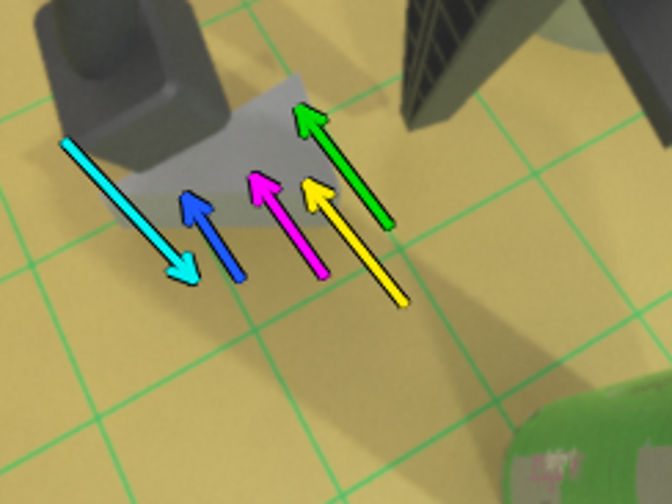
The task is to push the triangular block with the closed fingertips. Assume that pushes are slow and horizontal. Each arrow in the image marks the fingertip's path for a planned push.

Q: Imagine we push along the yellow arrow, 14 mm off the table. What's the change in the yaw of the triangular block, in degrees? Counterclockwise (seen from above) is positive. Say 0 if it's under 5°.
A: 25
